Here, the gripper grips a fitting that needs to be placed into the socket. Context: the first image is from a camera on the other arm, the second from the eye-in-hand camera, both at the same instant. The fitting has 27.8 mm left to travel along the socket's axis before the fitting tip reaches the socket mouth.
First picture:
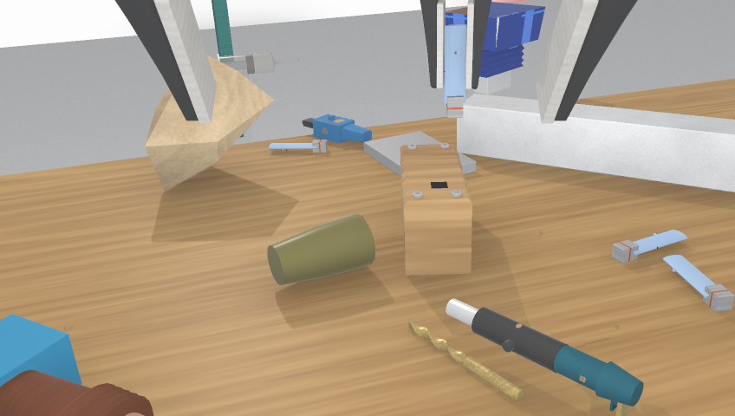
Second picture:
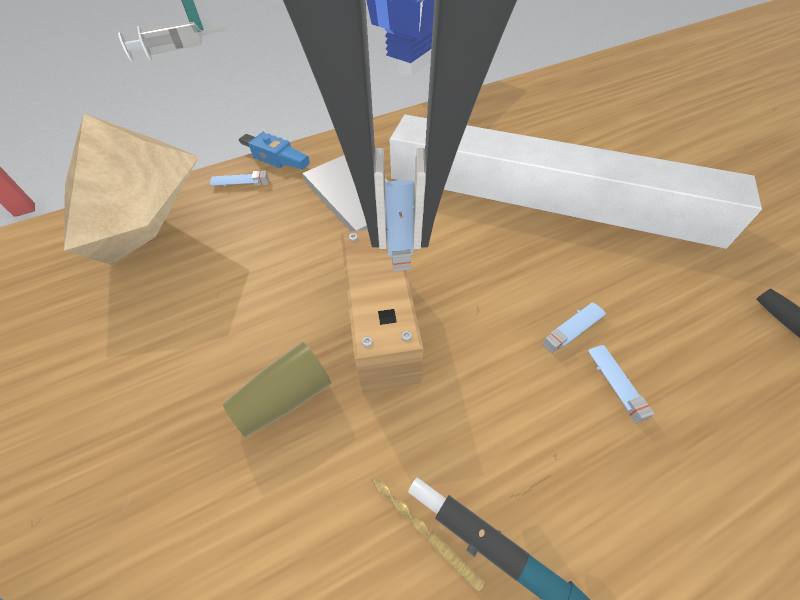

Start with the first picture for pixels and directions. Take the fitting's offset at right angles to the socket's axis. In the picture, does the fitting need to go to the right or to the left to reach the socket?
It needs to go to the left.
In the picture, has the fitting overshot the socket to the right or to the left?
It has overshot to the right.
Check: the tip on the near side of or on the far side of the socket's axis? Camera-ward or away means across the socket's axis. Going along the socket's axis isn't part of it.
Far side
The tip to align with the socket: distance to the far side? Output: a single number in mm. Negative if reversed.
-2.9
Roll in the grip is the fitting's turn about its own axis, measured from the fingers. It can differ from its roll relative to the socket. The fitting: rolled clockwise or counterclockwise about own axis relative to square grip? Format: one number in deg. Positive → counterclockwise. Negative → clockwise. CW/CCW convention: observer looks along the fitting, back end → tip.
+8
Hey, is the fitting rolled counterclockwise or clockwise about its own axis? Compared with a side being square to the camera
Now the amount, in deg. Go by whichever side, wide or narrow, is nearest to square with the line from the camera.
Unclear from this view: somewhere between 19° clockwise and 12° counterclockwise. A closer look or another angle would help.
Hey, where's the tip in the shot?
[454, 115]
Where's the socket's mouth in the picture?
[439, 185]
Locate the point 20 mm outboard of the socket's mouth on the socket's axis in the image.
[439, 137]
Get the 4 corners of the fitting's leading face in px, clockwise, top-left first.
[446, 113], [462, 113], [463, 117], [447, 118]
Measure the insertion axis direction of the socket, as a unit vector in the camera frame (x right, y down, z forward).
[0.04, 0.91, 0.42]
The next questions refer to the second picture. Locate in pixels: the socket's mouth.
[387, 316]
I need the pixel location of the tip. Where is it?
[400, 263]
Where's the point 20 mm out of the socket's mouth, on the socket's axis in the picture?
[384, 285]
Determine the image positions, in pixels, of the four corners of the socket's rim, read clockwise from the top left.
[377, 311], [394, 308], [396, 322], [380, 325]
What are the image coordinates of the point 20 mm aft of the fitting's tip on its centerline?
[399, 220]
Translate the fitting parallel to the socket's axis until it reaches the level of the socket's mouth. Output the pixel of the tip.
[402, 309]
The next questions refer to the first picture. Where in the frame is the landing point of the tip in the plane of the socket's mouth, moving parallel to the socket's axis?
[454, 182]
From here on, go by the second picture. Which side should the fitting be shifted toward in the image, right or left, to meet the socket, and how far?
Left, 5.9 mm
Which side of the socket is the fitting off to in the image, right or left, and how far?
Right, 5.9 mm
